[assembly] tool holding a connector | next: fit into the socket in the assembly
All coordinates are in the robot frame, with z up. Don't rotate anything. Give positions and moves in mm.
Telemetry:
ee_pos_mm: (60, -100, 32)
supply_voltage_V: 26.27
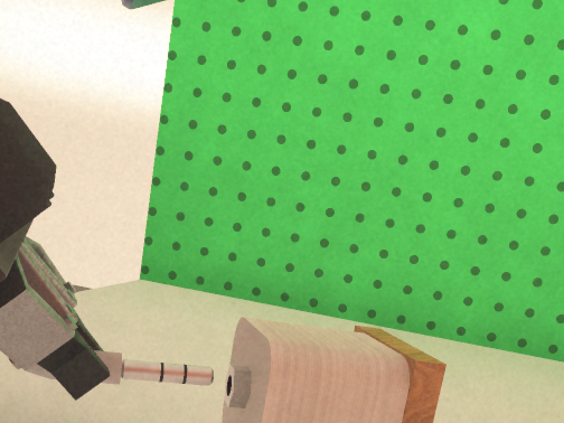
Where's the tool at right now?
(60, -100, 32)
